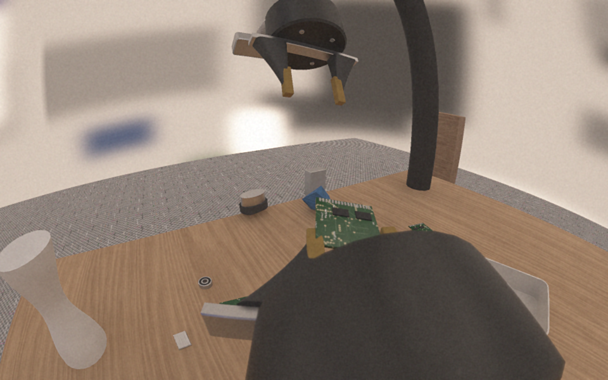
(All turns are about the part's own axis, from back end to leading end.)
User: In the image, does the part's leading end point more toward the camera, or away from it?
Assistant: away

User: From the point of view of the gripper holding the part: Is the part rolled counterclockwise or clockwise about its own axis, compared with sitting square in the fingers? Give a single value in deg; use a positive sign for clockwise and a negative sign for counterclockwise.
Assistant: 10

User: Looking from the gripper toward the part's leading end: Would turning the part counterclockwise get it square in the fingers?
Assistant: yes

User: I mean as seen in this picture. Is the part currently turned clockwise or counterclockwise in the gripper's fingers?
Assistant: clockwise

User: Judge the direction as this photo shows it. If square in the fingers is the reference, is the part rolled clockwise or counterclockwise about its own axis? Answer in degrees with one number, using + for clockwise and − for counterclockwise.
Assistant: 10
